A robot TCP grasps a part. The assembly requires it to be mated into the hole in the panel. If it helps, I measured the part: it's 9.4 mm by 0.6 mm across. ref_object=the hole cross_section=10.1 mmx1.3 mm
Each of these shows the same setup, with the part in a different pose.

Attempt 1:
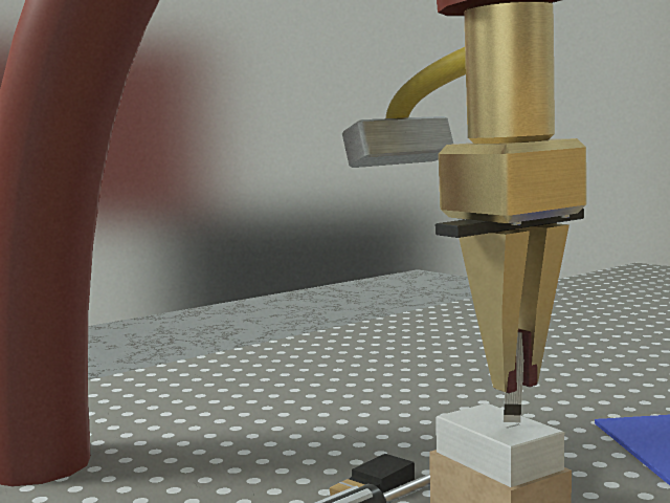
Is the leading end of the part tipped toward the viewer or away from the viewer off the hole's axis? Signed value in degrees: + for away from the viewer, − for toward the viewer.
-4

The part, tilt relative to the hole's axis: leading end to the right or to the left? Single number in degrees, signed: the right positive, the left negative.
-3

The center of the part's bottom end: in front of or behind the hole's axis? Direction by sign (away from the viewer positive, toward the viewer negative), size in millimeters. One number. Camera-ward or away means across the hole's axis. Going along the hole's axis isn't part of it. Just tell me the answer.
-2

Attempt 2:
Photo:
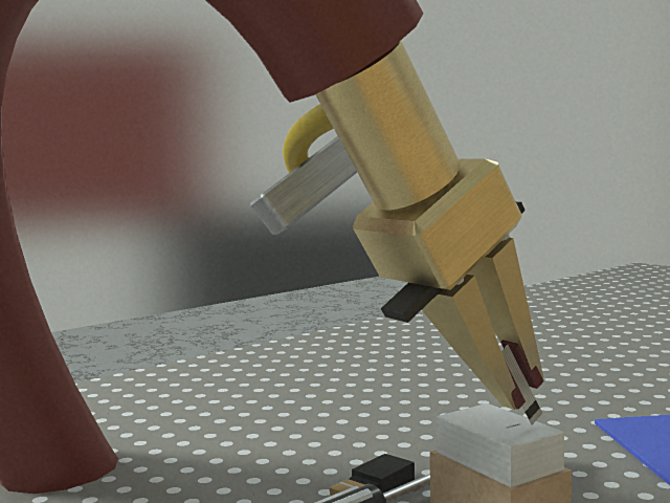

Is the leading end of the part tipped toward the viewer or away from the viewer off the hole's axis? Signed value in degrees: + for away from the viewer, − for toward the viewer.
23

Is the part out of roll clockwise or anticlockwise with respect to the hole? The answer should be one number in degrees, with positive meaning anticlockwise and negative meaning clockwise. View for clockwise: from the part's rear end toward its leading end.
1

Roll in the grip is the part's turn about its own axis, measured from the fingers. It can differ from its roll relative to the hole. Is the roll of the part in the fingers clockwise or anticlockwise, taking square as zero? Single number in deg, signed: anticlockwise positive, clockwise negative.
0

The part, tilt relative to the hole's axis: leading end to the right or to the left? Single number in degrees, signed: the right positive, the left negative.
21

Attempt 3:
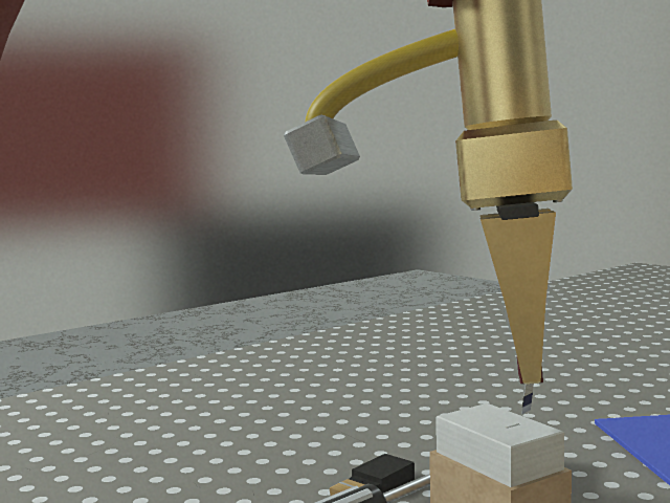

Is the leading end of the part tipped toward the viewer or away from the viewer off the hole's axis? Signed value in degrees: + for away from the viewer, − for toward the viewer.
3

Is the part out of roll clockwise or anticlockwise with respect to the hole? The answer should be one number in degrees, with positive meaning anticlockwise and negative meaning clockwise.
17

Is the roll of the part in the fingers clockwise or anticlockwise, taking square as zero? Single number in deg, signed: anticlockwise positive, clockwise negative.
-30

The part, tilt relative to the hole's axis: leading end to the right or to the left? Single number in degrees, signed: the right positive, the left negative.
-7

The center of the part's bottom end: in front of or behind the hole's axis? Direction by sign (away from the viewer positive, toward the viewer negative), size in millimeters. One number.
-6

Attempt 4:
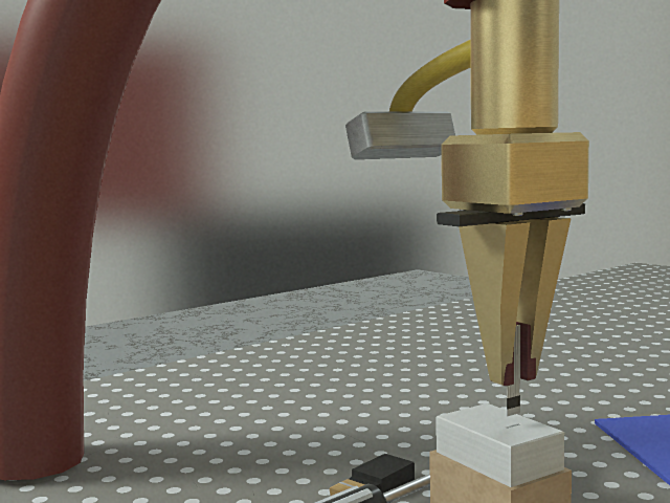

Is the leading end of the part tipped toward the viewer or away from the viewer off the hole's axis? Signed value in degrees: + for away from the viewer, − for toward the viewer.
0

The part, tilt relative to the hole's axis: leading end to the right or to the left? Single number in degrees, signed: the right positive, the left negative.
0

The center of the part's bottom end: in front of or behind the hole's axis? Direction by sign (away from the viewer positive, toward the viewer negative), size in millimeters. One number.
0

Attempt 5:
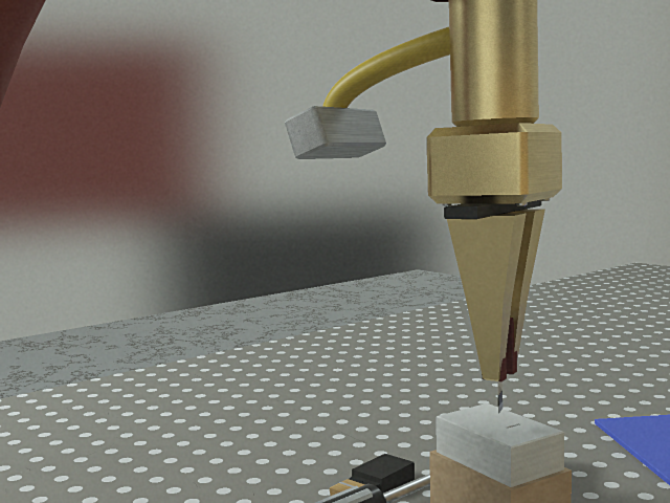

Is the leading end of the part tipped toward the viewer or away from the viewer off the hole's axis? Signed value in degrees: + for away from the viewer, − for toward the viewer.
-1

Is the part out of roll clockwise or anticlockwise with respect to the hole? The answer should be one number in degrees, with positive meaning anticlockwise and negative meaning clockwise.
35

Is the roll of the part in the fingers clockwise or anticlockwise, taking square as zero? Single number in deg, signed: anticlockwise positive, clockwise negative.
10

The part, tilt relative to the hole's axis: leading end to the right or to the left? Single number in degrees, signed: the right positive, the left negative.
1

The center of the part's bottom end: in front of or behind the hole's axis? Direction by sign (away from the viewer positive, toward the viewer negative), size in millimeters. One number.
-7

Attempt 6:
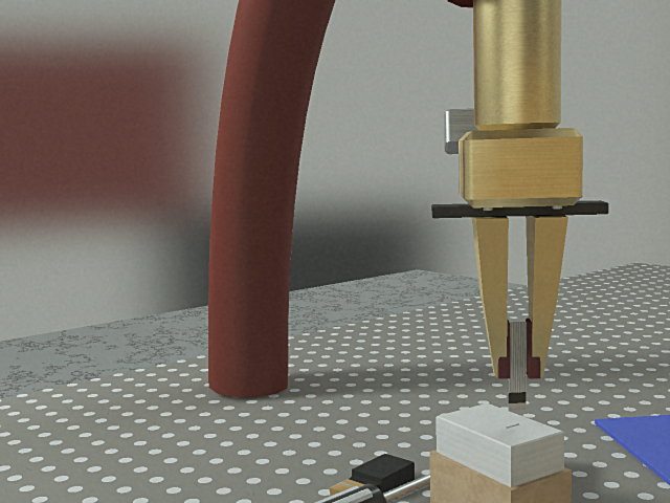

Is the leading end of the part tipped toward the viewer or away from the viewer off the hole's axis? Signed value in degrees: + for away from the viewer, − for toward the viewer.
1

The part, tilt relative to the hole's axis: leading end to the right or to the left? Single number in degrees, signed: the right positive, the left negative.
-1

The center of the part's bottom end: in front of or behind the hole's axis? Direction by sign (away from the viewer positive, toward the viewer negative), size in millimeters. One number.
2

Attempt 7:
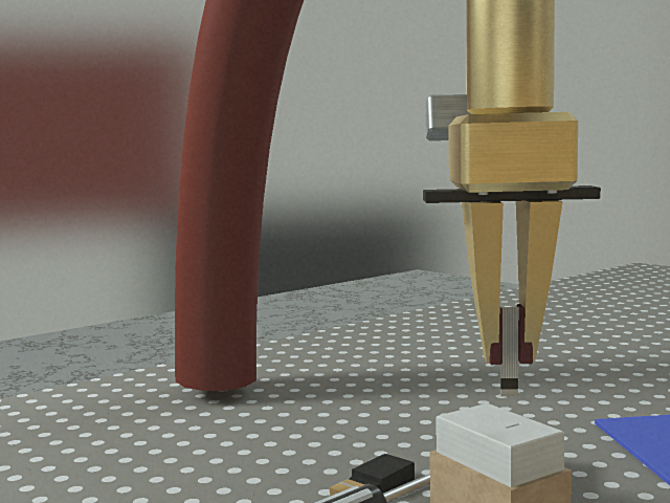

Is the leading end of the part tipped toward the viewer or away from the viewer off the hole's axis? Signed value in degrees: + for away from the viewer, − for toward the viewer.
0

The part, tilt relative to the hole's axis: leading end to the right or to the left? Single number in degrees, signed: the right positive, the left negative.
0

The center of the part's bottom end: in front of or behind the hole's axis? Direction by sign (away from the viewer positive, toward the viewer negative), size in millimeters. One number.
1
